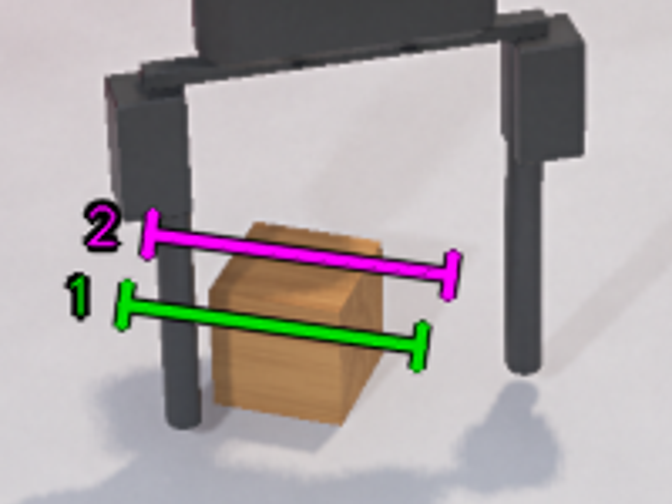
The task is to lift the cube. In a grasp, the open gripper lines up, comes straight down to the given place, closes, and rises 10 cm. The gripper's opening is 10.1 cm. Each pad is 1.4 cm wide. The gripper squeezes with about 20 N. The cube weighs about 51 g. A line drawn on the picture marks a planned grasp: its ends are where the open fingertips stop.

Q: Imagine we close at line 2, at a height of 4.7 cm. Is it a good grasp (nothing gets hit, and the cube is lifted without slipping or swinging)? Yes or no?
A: No
